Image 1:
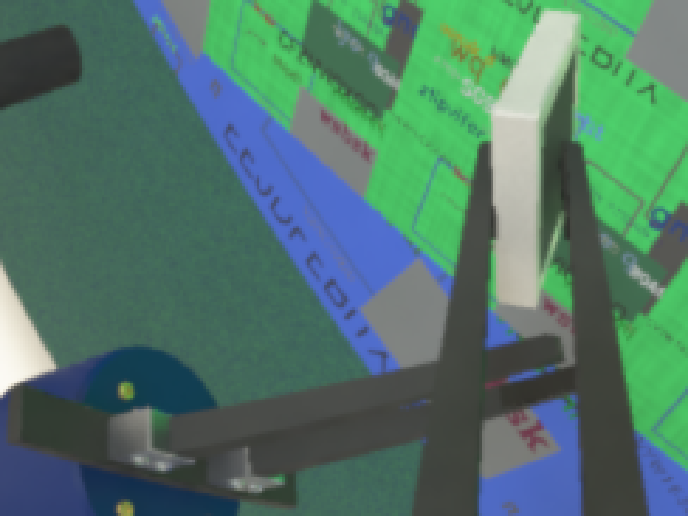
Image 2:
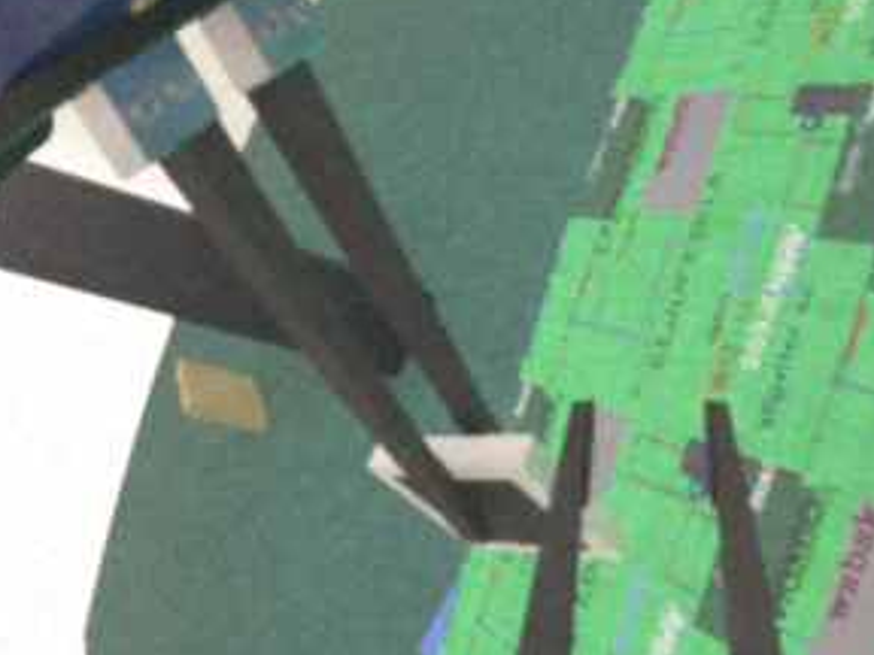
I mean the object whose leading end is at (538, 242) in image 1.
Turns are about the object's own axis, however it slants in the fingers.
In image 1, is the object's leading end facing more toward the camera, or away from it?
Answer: away
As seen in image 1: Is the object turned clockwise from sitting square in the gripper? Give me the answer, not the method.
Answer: yes
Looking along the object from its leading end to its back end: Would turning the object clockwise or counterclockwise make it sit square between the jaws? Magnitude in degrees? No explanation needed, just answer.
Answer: clockwise, 13 degrees
